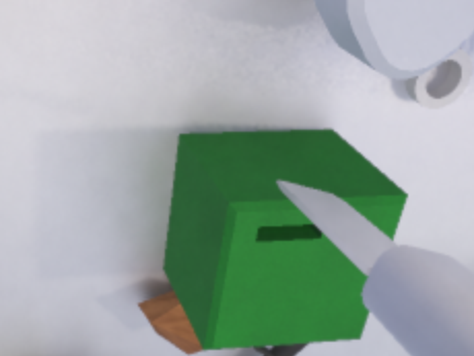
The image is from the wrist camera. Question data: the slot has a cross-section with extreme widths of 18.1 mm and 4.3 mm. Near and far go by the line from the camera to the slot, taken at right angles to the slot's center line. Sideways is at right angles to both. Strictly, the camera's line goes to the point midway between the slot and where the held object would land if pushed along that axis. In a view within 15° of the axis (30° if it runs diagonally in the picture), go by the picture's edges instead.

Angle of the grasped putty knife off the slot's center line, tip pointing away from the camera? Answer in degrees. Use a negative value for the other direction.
12

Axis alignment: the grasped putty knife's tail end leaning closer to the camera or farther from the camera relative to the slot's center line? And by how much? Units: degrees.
closer, 12°

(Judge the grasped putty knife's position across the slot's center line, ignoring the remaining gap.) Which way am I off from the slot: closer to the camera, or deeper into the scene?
Closer to the camera.

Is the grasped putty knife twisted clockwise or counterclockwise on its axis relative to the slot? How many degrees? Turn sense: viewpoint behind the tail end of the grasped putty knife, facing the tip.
clockwise, 13°

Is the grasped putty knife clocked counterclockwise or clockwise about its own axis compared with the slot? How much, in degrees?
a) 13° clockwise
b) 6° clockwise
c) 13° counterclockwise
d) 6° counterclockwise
a
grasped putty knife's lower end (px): (304, 188)
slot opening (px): (289, 233)
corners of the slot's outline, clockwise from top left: (258, 226), (324, 223), (320, 238), (255, 242)
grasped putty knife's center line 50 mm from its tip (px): (380, 257)
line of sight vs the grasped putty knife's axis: 23°
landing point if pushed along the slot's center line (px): (296, 179)
